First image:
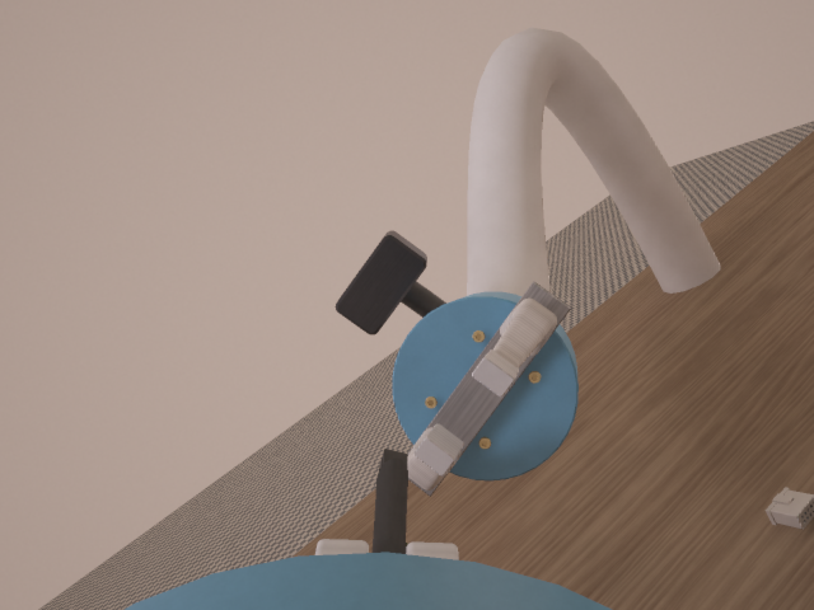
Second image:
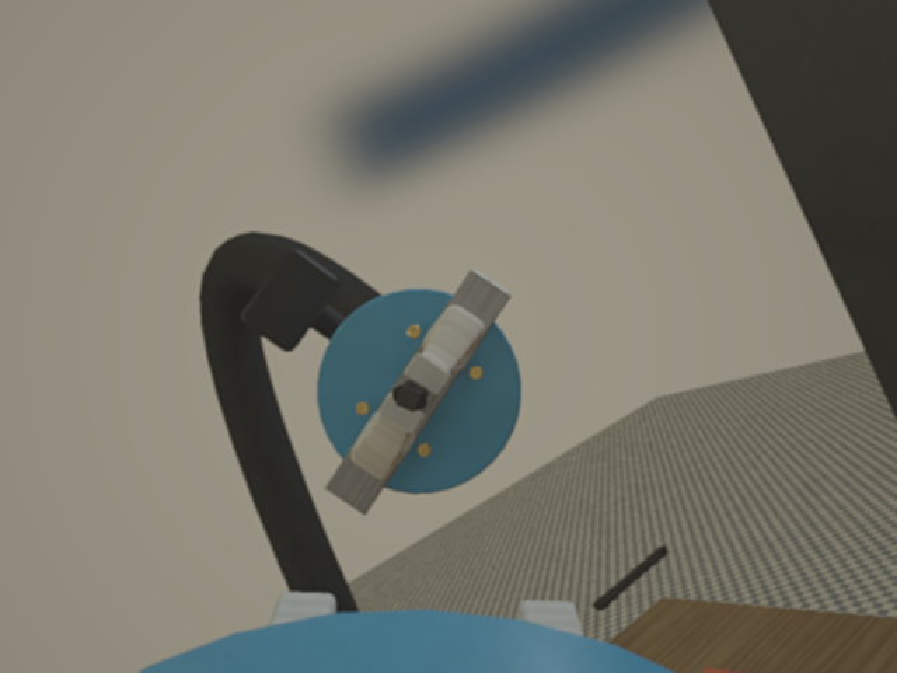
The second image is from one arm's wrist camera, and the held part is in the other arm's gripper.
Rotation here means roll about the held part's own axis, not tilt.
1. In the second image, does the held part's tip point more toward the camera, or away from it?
toward
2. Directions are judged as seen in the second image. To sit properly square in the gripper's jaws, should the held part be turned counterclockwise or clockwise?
clockwise
